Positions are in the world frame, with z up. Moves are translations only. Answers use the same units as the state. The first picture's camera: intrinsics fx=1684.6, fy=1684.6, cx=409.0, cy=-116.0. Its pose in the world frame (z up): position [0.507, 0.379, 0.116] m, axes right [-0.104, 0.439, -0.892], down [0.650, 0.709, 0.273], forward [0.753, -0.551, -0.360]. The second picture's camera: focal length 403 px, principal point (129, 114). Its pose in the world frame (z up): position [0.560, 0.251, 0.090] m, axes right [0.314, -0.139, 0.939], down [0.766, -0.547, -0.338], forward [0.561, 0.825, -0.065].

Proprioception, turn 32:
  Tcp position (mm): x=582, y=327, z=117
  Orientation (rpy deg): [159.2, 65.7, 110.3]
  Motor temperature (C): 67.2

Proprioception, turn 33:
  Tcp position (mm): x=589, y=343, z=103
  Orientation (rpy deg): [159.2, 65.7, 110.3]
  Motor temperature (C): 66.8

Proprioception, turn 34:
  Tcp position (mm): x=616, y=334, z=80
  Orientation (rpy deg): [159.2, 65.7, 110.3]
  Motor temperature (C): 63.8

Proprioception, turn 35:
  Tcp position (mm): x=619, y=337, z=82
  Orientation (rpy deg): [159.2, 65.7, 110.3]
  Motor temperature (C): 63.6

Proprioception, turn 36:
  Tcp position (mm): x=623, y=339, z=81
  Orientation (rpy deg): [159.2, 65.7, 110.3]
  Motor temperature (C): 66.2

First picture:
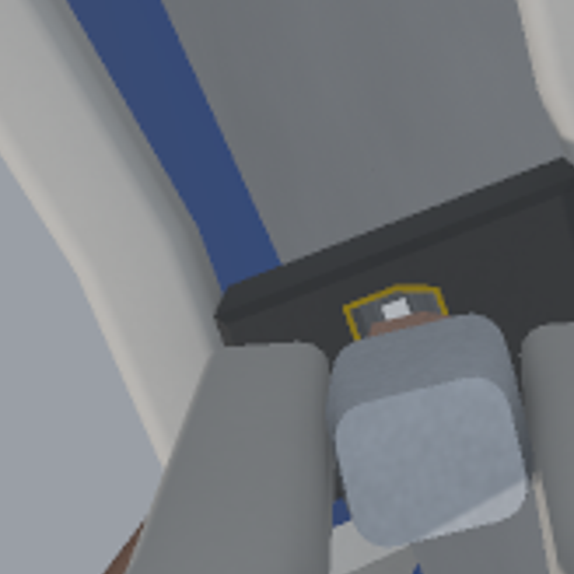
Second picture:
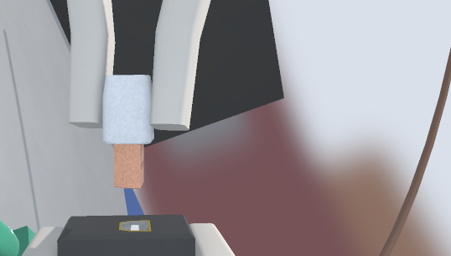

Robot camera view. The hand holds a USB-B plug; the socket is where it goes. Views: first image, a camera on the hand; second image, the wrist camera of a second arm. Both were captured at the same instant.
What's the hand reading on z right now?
81
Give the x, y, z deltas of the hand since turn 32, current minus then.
x=41, y=12, z=-36
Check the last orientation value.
[159.2, 65.7, 110.3]
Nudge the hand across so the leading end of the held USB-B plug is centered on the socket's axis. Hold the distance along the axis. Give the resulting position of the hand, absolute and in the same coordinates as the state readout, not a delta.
x=623, y=339, z=82
